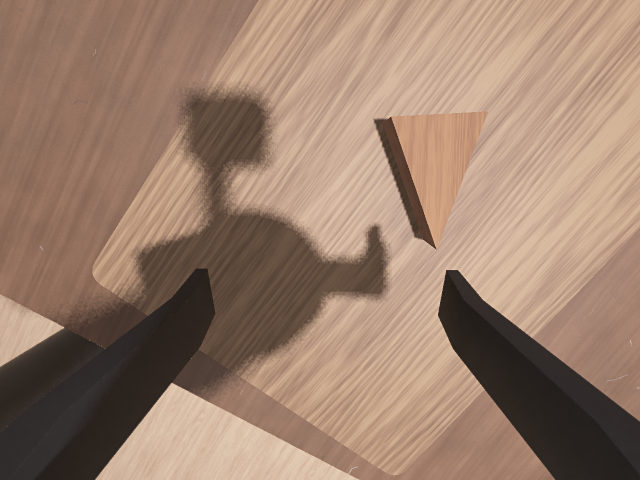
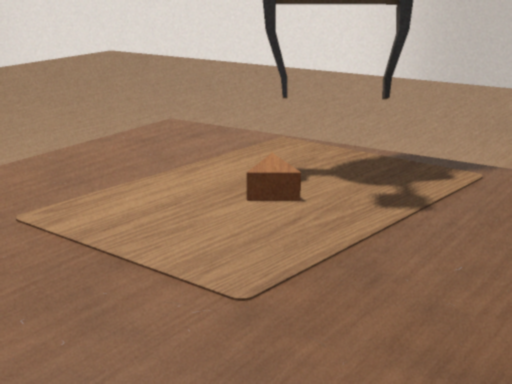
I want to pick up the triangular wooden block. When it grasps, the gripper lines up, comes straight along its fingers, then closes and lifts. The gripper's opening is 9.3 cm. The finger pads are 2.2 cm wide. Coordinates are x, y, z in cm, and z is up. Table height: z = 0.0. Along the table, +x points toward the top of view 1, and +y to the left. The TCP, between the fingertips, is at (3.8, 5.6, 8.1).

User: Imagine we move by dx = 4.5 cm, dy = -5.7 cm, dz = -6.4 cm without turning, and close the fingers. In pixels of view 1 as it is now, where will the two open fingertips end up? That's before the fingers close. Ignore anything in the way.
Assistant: (345, 176) and (513, 176)

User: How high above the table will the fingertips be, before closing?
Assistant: 1.6 cm

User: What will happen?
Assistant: It's held firmly, and lifts cleanly.

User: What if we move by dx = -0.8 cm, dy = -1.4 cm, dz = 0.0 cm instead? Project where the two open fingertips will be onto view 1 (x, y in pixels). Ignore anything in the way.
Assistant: (246, 311) and (474, 312)

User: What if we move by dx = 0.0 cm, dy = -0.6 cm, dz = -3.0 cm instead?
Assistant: (243, 270) and (433, 271)

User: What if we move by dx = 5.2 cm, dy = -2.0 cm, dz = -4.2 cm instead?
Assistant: (272, 162) and (462, 162)

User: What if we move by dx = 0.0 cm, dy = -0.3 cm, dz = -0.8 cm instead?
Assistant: (223, 285) and (441, 286)
